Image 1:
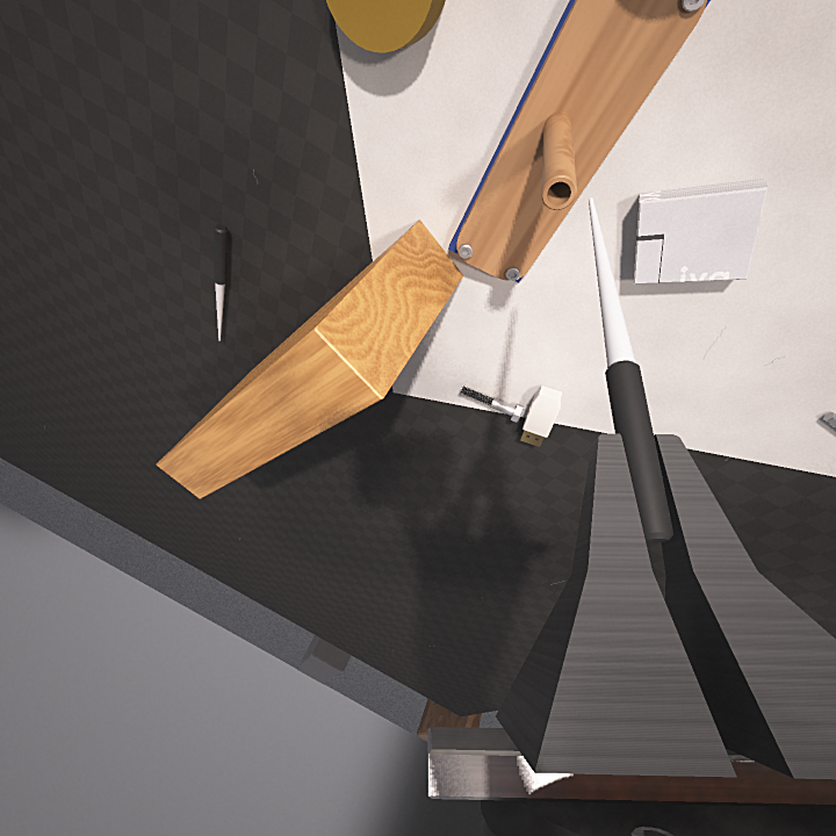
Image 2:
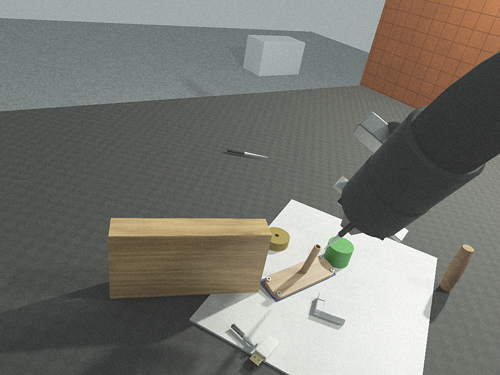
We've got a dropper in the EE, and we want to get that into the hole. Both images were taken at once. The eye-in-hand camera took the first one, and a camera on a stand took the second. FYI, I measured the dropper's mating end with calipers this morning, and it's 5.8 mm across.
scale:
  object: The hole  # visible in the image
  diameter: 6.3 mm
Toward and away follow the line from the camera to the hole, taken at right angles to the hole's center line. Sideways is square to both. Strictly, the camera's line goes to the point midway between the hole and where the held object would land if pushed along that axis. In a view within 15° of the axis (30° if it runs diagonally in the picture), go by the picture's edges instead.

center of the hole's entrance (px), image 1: (559, 193)
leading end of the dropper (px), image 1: (590, 199)
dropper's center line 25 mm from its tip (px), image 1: (604, 273)
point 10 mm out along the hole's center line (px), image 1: (559, 210)
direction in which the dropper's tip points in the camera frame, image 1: [0.01, -0.92, 0.39]
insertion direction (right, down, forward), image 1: [0.19, -0.75, 0.64]
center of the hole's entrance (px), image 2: (318, 246)
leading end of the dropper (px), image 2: (324, 249)
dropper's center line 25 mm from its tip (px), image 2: (331, 242)
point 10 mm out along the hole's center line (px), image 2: (321, 241)
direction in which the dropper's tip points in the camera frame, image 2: [-0.22, 0.47, 0.86]
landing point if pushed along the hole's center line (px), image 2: (323, 250)
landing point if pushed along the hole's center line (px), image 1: (590, 195)
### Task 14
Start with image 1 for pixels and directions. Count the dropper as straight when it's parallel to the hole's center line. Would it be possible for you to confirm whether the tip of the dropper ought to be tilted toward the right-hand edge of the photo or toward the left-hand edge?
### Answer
It ought to be tilted toward the right-hand edge.
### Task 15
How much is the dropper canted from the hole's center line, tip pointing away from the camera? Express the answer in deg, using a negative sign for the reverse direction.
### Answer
-20
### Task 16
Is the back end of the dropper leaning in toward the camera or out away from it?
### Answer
away
